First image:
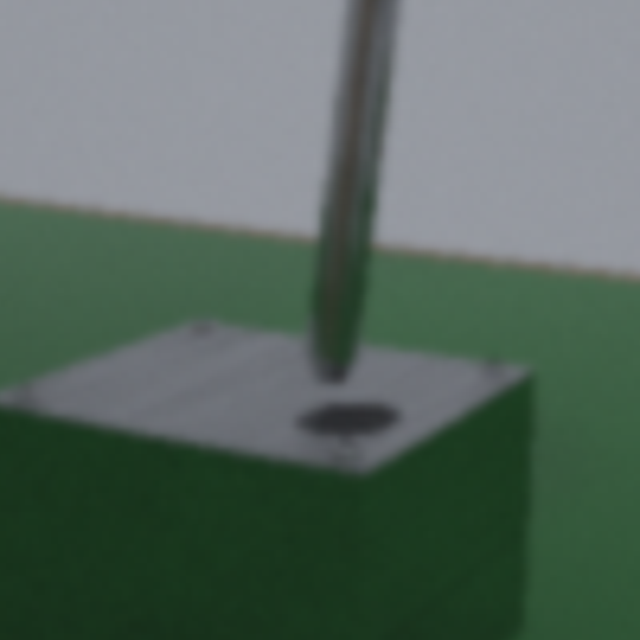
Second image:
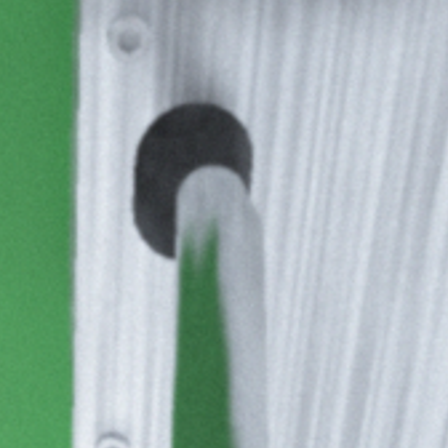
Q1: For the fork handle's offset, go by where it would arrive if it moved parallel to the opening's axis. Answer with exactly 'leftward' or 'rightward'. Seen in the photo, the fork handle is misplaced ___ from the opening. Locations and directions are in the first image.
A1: leftward
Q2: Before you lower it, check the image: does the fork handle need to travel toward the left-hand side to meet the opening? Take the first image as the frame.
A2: No
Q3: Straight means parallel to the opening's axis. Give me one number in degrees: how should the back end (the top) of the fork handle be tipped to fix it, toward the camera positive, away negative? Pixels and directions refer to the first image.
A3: +3°
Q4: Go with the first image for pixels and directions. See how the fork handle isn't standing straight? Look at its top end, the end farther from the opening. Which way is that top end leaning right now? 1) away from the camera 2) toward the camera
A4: 1
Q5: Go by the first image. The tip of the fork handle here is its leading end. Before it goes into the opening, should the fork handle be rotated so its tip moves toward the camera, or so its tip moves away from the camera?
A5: It should be rotated so its tip moves away from the camera.
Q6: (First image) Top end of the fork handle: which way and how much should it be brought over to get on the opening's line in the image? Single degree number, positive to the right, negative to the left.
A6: -6°
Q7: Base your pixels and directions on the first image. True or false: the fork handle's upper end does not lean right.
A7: false
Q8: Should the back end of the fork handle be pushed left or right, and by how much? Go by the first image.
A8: Left, 6°
